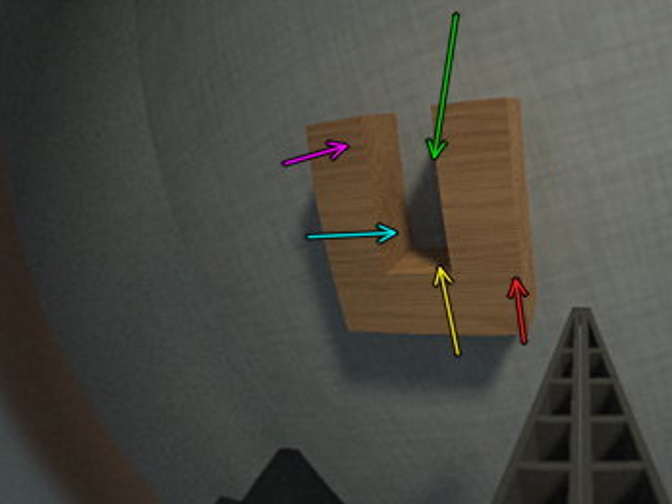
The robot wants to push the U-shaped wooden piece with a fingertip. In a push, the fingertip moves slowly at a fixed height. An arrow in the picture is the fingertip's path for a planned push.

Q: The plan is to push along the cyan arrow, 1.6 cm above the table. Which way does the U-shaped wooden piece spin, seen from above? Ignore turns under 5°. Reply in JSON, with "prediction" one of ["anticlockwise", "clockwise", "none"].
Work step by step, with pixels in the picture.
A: The push goes from (307, 236) to (394, 232).
In the picture, it goes mostly right.
The center of mass is at (426, 229).
The push's line passes through the center of mass.
Pushing right, through the center of mass, slides it with almost no turn.
Answer: {"prediction": "none"}
